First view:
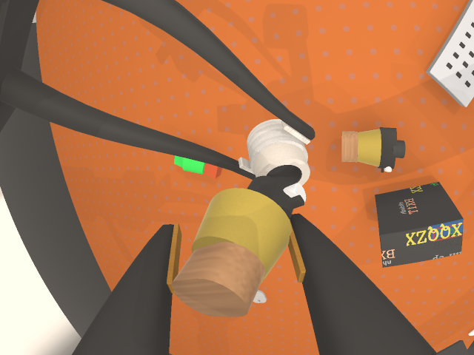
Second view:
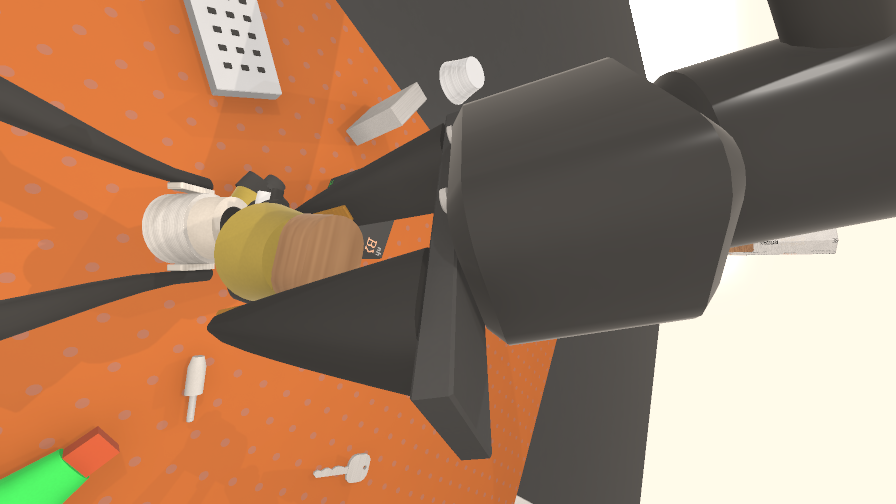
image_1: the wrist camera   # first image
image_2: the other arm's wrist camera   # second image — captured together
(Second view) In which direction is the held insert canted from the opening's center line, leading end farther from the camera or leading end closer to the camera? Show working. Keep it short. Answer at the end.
If it were straight, the held insert would be seen about 54° from end-on
It's seen about 24° from end-on
Its back end leans 54 - 24 = 30° closer to the camera, so its leading end points farther from the camera
=> Farther
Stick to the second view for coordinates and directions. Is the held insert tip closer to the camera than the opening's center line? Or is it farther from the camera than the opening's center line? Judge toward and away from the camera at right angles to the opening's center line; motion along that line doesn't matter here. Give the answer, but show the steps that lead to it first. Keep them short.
The second view: leading end at [238, 246], opening at [235, 228]
The first view: leading end at [266, 190], opening at [283, 177]
Let g be the gap along the axis, d the offset away from the second view's camera, and s the offset downward in the second view
s ≈ 7.0 mm
In the second view it looks 0.4 mm out along the axis: 0.81 g + 0.59 d - 0.02 s = 0.4
In the first view it looks -8.3 mm across the axis (right is positive): 0.6 d - 0.8 s = -8.3
Solving: g = 3.9 mm, d = -4.5 mm
=> Closer
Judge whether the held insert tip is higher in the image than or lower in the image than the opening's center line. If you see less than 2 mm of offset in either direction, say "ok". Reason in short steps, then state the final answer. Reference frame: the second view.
Leading end at [238, 246], opening at [235, 228]
Gap along the axis ≈ 3.9 mm
Pushed straight in, it lands at [228, 247]
Its miss has a component of 18.7 px down in the image
Scale that way ≈ 2.68 px/mm
Offset = 18.7 / 2.68 = 7.0 mm
=> Lower
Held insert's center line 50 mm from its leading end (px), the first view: [215, 284]
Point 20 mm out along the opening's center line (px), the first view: [293, 217]
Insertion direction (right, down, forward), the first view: [-0.08, -0.77, 0.63]
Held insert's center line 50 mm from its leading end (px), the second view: [321, 261]
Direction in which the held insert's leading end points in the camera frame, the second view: [-0.82, -0.09, 0.56]
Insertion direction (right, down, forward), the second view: [-1.00, 0.01, 0.06]
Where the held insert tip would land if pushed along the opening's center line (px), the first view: [265, 183]
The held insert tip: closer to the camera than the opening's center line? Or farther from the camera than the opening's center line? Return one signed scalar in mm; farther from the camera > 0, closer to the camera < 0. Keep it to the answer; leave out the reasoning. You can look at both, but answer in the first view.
1.0
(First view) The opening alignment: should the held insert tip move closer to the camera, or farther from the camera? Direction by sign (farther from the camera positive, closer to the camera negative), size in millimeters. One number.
-1.0
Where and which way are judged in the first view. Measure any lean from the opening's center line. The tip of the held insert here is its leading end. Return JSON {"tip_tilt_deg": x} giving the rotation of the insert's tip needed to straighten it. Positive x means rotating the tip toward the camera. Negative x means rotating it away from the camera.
{"tip_tilt_deg": 22}
